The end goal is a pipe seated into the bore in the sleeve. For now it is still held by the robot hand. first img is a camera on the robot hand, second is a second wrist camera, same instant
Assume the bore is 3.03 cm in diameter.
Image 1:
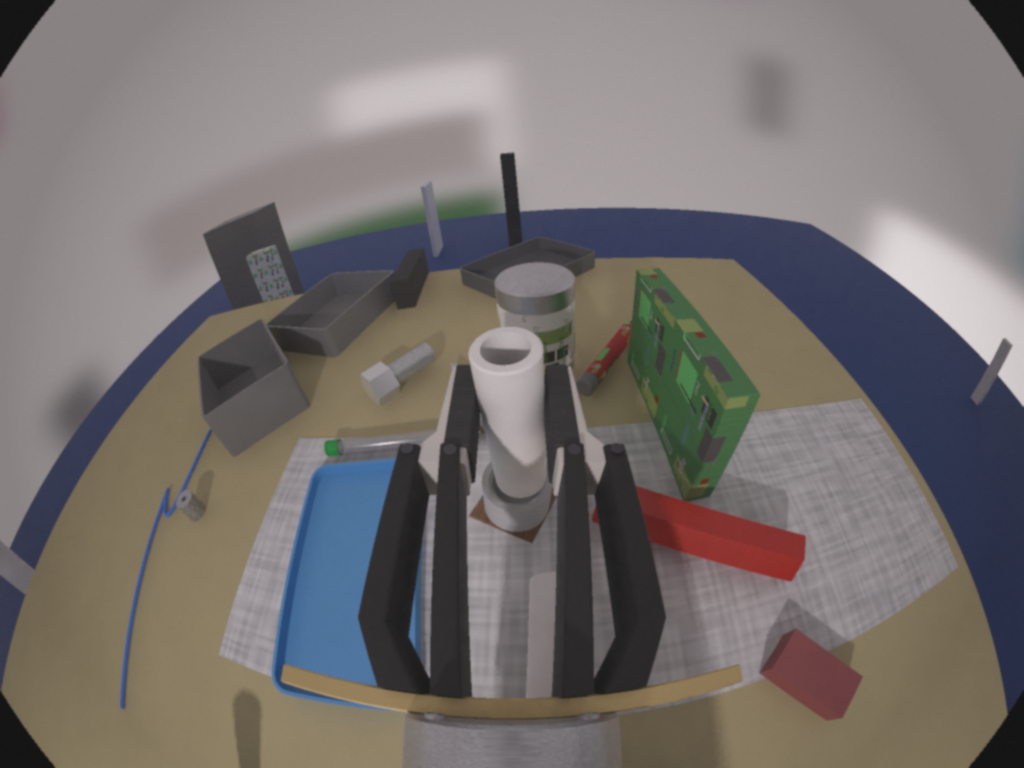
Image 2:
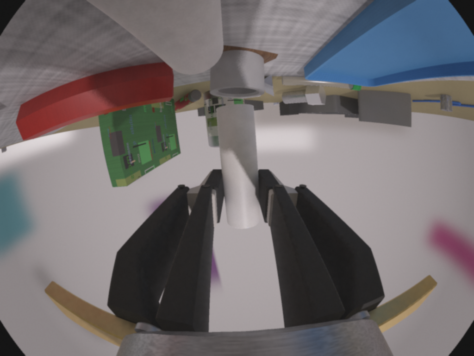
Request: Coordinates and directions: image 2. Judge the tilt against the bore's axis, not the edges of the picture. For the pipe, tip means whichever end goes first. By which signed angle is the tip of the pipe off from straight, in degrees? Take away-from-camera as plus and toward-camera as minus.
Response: +2°
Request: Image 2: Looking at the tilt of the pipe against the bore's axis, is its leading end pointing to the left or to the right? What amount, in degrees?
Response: 5° left
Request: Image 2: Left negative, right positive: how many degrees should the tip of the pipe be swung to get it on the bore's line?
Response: 5°
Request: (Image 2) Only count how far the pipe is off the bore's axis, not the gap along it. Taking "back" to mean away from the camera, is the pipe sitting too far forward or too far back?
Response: too far forward
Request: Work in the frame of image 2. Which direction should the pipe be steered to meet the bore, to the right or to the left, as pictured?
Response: It should be steered to the right.
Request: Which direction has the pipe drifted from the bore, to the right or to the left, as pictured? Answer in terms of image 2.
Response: It has drifted to the left.
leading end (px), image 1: (520, 475)
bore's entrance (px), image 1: (517, 480)
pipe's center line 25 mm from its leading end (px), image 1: (517, 450)
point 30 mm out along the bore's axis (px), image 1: (517, 450)
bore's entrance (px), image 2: (237, 92)
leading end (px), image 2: (234, 107)
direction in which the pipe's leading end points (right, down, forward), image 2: [-0.08, -0.97, -0.24]
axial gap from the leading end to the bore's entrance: 0.013 m
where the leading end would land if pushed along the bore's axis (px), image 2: (234, 91)
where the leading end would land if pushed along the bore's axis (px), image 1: (520, 487)
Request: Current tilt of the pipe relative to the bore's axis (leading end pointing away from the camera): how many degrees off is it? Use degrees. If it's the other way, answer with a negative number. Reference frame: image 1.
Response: 2
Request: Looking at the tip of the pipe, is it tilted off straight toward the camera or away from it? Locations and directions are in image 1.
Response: Away
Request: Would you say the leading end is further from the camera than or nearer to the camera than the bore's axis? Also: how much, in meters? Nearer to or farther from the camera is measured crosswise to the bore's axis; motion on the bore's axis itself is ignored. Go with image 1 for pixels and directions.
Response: 0.005 m nearer
